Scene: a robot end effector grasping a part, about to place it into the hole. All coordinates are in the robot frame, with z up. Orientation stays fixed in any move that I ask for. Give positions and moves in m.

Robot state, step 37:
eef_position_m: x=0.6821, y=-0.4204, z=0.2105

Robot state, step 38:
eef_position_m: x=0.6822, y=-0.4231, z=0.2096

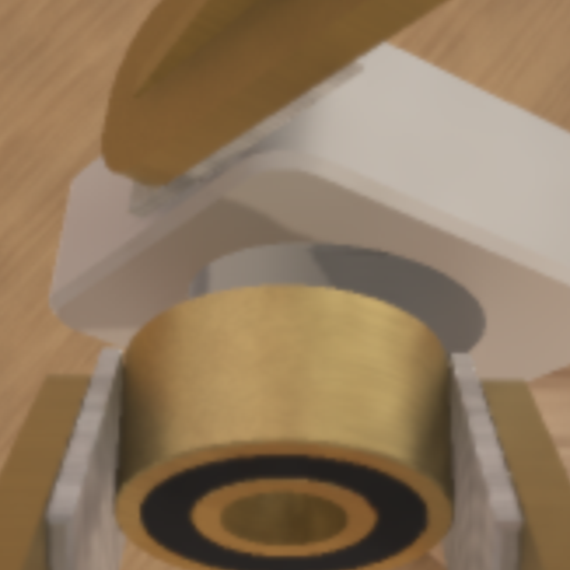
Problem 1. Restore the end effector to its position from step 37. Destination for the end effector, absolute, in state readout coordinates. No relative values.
x=0.6821, y=-0.4204, z=0.2105
